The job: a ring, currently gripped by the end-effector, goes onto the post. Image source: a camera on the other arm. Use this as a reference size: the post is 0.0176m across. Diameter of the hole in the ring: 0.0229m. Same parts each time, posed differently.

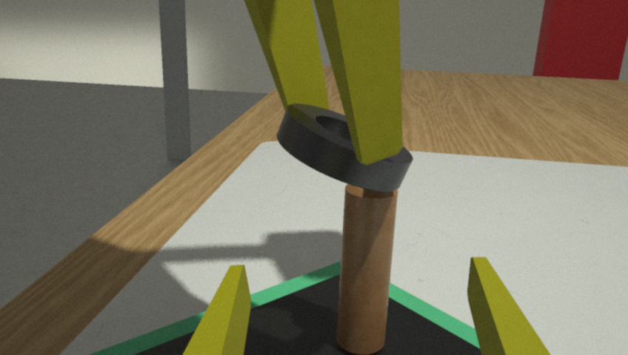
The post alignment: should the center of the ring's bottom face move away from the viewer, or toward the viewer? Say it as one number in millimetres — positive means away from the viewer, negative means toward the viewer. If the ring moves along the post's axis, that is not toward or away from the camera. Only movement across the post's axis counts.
11
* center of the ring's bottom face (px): (338, 159)

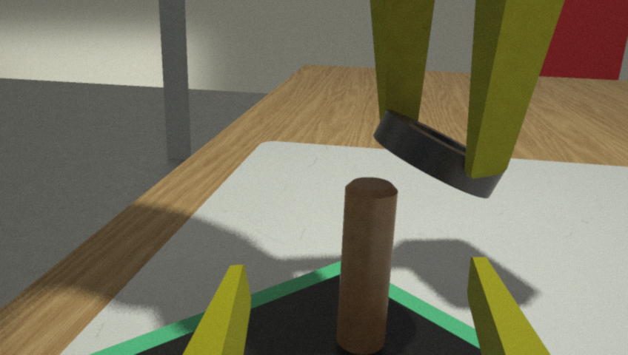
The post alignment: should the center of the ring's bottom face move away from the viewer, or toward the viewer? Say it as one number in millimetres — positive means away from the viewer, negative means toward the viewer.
2
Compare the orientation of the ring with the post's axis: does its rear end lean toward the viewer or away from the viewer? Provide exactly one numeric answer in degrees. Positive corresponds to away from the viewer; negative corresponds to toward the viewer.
7
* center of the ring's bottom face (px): (430, 165)

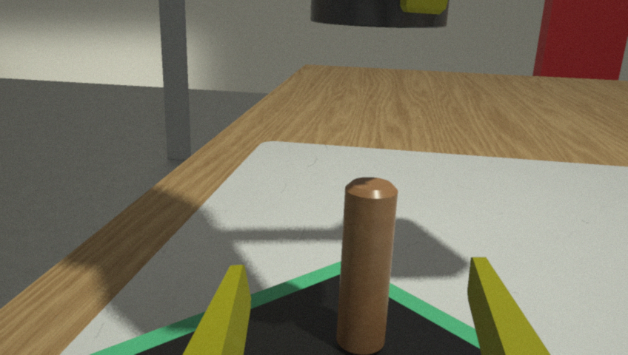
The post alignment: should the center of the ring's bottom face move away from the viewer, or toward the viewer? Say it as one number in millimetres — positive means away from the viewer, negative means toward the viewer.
-2
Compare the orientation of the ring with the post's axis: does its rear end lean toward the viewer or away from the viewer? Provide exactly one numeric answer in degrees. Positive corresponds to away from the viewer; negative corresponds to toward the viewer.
0
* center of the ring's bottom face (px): (377, 23)

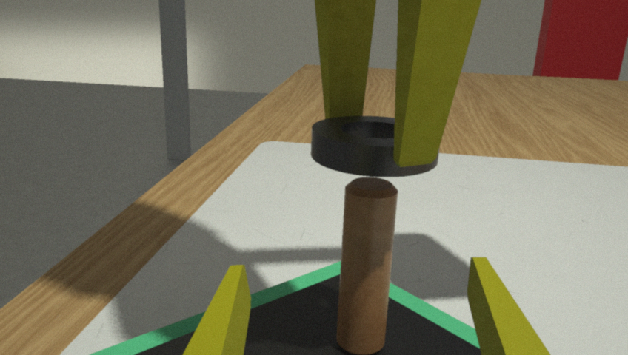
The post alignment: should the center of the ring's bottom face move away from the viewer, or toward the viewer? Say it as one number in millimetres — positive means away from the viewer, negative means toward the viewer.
0
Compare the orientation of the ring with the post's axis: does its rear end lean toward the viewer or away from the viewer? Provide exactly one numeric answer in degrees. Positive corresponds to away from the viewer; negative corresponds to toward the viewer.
0
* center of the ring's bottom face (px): (373, 157)

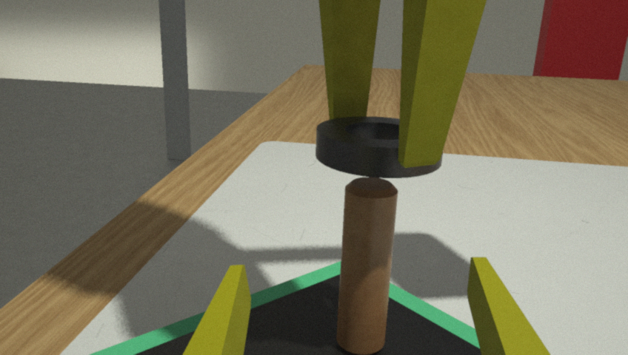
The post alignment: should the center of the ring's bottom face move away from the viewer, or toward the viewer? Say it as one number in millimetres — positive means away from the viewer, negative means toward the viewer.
-1
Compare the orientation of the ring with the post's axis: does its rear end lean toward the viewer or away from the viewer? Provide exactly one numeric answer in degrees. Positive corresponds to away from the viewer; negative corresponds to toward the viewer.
0
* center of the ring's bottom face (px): (377, 158)

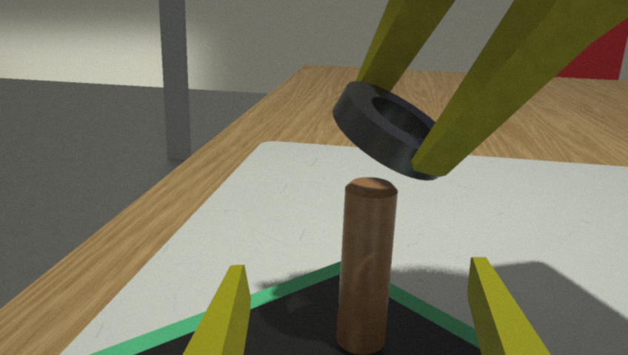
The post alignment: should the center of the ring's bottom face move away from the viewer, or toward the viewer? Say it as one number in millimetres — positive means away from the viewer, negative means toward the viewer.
-3
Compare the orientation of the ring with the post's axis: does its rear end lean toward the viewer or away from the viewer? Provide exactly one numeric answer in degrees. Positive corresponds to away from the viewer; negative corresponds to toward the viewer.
-8
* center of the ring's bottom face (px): (386, 140)

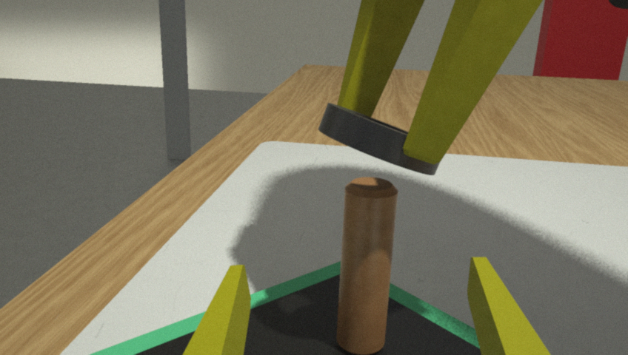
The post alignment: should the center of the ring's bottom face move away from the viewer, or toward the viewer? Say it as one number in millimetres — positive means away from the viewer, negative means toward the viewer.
-3
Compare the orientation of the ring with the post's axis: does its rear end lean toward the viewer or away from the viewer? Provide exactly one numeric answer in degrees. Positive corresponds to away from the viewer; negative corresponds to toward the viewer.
11
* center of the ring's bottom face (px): (375, 151)

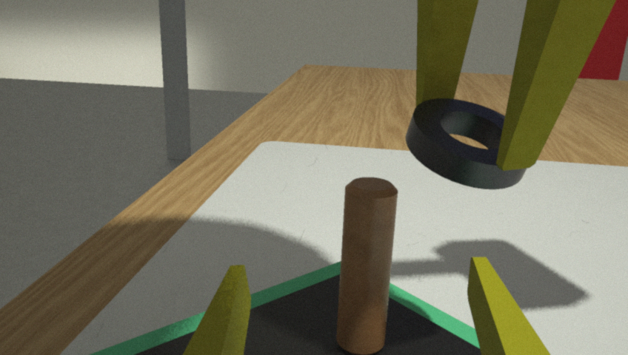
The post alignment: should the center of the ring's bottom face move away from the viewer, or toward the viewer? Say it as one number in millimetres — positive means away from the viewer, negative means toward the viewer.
-15
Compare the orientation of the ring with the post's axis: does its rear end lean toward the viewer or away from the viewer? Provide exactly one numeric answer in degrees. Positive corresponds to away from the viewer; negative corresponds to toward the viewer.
-15
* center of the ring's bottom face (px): (463, 152)
